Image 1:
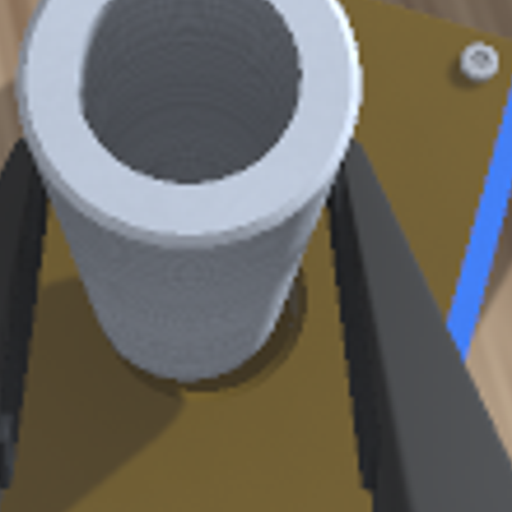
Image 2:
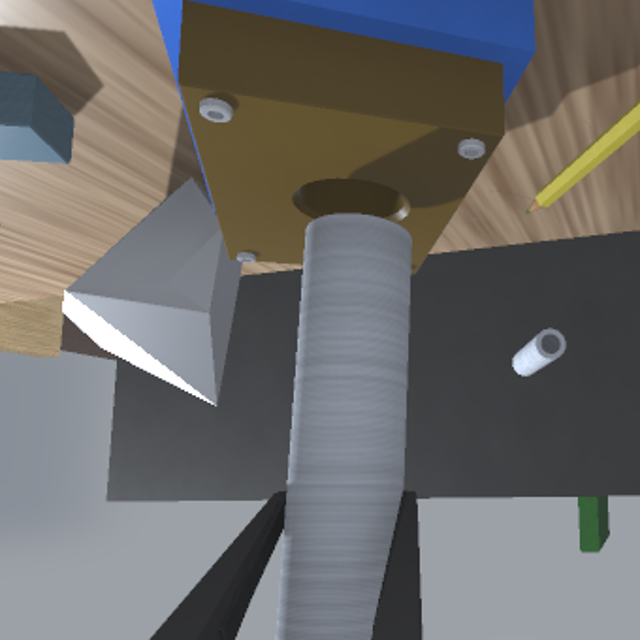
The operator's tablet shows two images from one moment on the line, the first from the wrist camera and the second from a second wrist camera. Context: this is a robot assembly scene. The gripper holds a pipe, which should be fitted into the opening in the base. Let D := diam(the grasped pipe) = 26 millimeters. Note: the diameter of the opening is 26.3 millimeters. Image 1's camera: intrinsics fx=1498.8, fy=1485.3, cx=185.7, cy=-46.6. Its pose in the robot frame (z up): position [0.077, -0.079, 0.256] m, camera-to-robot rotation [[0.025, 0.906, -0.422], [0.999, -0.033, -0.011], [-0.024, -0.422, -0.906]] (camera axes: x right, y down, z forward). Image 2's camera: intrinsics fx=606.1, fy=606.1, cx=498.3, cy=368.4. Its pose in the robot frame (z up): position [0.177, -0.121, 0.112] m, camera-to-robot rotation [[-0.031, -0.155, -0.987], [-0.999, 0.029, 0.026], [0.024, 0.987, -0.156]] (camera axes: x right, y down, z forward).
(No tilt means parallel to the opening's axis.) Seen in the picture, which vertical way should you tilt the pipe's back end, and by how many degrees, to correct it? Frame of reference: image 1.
Up, 3.4°

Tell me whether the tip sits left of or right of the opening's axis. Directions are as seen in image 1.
Left

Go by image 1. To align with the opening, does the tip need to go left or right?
Right

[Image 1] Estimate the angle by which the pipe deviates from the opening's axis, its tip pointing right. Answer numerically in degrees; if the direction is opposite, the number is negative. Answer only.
-1.4

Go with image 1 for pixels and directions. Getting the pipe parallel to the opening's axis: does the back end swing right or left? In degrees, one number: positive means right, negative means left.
-1.4
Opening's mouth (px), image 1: (202, 295)
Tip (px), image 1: (187, 281)
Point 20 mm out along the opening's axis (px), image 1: (200, 262)
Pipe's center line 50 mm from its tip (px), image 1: (187, 203)
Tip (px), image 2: (359, 237)
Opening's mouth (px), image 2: (352, 205)
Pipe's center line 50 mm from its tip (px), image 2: (349, 435)
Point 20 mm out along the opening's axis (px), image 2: (351, 281)
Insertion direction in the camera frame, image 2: [-0.02, -0.99, 0.16]
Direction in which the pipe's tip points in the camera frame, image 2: [0.00, -0.98, 0.21]
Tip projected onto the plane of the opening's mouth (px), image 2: (360, 205)
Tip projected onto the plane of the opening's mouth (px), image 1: (188, 294)
